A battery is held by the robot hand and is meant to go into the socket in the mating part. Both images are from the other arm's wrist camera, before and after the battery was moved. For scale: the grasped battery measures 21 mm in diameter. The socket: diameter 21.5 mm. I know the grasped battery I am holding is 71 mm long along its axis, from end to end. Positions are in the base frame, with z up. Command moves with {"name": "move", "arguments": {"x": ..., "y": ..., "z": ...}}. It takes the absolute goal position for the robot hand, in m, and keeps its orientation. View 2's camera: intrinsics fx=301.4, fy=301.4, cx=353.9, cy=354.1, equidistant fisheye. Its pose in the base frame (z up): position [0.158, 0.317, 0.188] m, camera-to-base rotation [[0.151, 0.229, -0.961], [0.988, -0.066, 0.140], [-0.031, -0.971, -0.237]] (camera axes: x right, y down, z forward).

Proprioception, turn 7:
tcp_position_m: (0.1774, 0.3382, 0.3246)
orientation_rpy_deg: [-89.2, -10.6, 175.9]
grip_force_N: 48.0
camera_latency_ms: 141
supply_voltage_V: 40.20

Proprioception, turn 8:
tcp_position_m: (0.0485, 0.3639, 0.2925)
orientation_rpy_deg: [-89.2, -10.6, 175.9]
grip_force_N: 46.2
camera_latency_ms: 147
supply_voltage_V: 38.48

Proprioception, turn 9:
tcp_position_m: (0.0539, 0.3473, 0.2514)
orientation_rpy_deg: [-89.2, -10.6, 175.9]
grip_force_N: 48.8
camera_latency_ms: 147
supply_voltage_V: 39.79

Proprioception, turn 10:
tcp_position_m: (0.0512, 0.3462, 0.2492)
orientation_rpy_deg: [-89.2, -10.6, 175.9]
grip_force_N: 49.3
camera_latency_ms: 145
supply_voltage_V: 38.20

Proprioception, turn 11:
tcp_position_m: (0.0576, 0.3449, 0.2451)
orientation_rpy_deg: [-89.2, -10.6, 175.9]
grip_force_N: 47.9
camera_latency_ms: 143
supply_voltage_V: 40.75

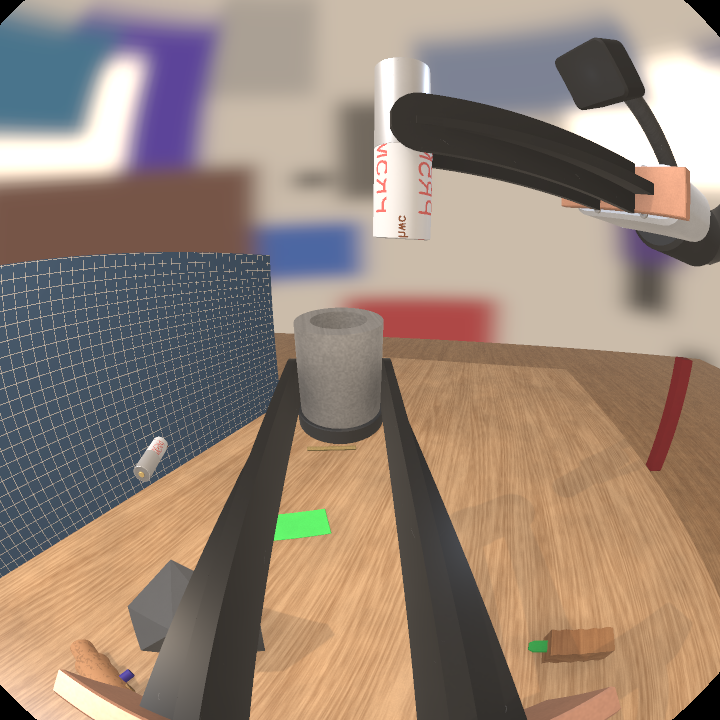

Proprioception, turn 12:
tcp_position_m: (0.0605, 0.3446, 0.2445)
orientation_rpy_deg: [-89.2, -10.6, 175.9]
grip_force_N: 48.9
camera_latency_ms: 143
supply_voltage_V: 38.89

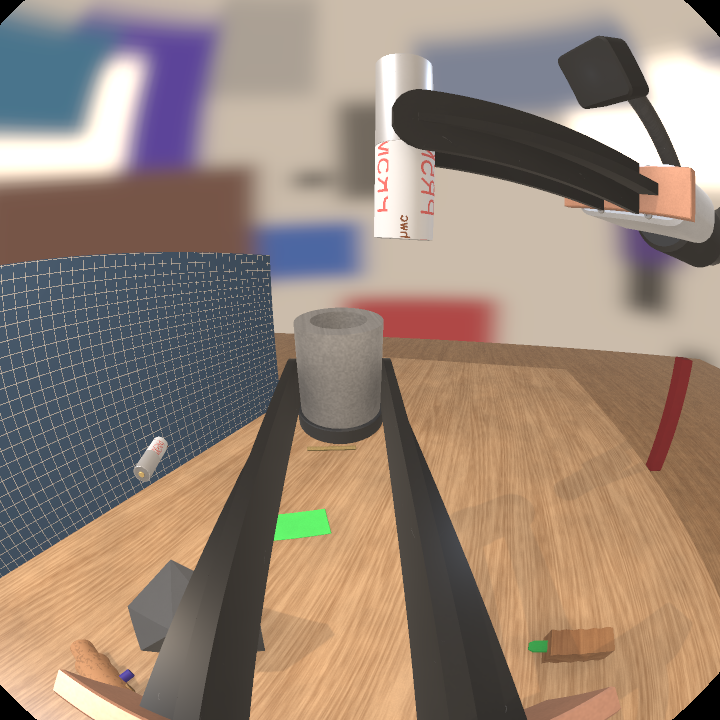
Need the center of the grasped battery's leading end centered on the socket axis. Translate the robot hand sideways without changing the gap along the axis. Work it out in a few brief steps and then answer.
Now at (0.0605, 0.3446, 0.2445)
Move by (-0.0020, -0.0233, 0.0004)
x: 0.0605 - 0.0020 = 0.0585
y: 0.3446 - 0.0233 = 0.3213
z: 0.2445 + 0.0004 = 0.2449
So: {"name": "move", "arguments": {"x": 0.0585, "y": 0.3213, "z": 0.2449}}
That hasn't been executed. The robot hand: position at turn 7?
(0.1774, 0.3382, 0.3246)
